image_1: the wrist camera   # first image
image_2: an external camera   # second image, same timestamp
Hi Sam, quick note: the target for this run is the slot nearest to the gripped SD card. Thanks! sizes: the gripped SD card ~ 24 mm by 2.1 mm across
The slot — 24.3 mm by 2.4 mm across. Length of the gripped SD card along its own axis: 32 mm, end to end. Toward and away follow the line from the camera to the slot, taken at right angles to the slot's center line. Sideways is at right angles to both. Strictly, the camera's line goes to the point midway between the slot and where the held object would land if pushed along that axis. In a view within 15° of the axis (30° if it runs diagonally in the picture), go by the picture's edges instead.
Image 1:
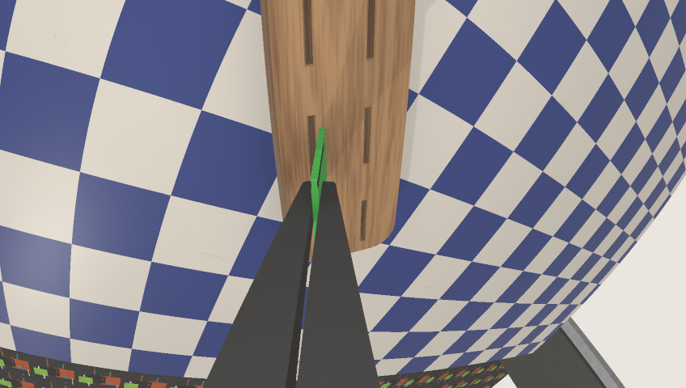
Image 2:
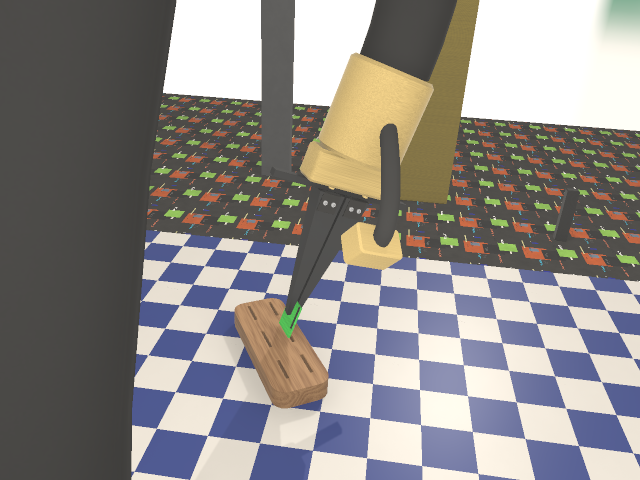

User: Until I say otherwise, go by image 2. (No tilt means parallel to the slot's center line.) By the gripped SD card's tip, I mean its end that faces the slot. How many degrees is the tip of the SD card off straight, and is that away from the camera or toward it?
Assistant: 7°, toward the camera
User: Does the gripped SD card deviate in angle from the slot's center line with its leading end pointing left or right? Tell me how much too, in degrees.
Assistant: left, 19 deg
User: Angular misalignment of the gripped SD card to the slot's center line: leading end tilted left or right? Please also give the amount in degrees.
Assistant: left, 19 deg
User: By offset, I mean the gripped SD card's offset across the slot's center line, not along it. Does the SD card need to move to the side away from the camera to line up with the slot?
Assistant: No
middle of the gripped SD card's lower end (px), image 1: x=323, y=156
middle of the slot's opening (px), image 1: x=313, y=146
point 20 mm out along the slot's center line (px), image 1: x=329, y=176
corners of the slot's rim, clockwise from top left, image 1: x=308, y=117, x=315, y=116, x=317, y=173, x=311, y=174
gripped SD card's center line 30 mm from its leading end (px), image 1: x=316, y=208
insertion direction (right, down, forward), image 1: [-0.33, -0.58, 0.74]
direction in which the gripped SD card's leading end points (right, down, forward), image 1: [0.02, -0.61, 0.79]
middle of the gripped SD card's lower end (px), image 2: x=284, y=330
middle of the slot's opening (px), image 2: x=288, y=333
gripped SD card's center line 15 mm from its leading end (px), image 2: x=289, y=316
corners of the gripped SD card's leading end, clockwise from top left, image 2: x=278, y=322, x=280, y=323, x=289, y=338, x=287, y=337
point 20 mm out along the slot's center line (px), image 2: x=289, y=315
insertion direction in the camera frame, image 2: [-0.04, 0.88, 0.47]
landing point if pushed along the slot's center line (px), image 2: x=284, y=331
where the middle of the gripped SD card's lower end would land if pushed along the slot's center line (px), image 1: x=322, y=154
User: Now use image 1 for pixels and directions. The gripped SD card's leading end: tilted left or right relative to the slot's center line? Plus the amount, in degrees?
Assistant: right, 19 deg
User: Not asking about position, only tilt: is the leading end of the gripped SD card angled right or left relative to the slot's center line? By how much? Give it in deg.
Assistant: right, 19 deg
